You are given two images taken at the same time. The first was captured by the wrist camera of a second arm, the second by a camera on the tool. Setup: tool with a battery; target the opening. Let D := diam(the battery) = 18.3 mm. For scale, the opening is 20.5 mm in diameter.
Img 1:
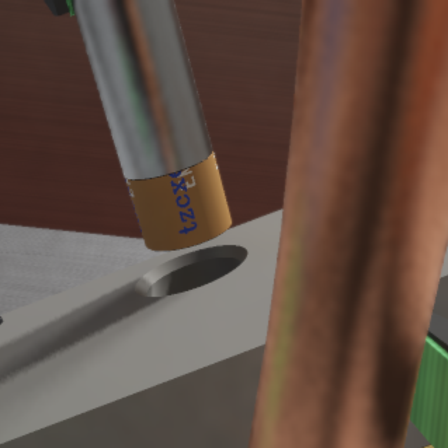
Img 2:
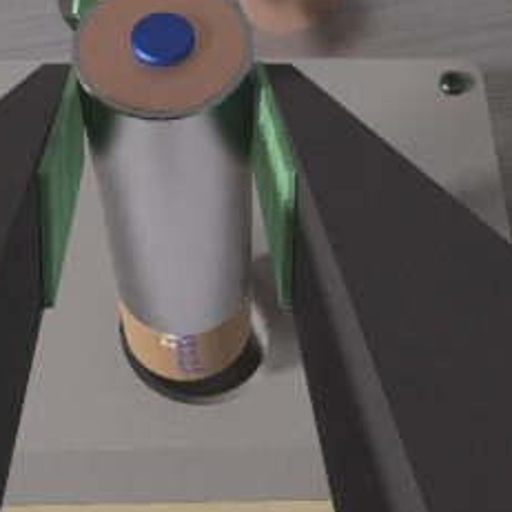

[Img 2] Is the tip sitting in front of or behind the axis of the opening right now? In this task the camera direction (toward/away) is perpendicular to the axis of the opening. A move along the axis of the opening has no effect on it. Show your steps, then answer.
Img 2: tip at [187, 321], opening at [201, 326]
Img 1: tip at [188, 234], opening at [190, 270]
Let g be the gap along the axis, d the offset away from img 2's camera, and s the offset to the right in img 2
s ≈ -2.0 mm
In img 2 it looks 0.6 mm out along the axis: 0.39 g + 0.92 d + 0.01 s = 0.6
In img 1 it looks 7.0 mm out along the axis: 0.95 g - 0.3 d = 7.0
Solving: g = 6.7 mm, d = -2.2 mm
Answer: In front
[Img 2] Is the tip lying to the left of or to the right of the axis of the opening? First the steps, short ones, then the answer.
Tip at [187, 321], opening at [201, 326]
Gap along the axis ≈ 6.6 mm
Pushed straight in, it lands at [187, 339]
Its miss has a component of 13.7 px to the left
Scale that way ≈ 6.71 px/mm
Offset = 13.7 / 6.71 = 2.0 mm
Answer: Left
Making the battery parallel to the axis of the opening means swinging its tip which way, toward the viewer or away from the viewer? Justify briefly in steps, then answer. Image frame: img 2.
Tip at [187, 321]
50 mm back along its center line: [170, 127]
If it were straight, that would be at [194, 139]
The difference has a component of 11.8 px away from the viewer
At about 7.76 px/mm, that's 11.8 / 7.76 = 1.5 mm
Its tail end leans asin(1.5 / 50) = 2° that way, so its tip points toward the viewer
Answer: Away
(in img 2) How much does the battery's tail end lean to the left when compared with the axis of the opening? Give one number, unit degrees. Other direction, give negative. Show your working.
Tip at [187, 321]
50 mm back along its center line: [170, 127]
If it were straight, that would be at [194, 139]
The difference has a component of 24.7 px to the left
At about 9.13 px/mm, that's 24.7 / 9.13 = 2.7 mm
Its tail end leans asin(2.7 / 50) = 3° that way, so its tip points to the right
Answer: 3
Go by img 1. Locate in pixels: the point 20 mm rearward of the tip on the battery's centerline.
[162, 140]
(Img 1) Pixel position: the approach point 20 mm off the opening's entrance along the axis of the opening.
[158, 179]
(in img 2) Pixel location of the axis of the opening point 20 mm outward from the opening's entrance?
[205, 268]
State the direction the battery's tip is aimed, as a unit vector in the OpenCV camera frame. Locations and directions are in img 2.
[0.02, 0.57, 0.82]
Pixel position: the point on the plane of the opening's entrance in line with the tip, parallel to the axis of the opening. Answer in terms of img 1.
[198, 263]
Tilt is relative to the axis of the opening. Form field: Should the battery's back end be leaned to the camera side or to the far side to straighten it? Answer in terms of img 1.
The back end should be leaned 2° to the far side.
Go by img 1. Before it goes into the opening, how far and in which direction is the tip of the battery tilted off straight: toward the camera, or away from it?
2° away from the camera
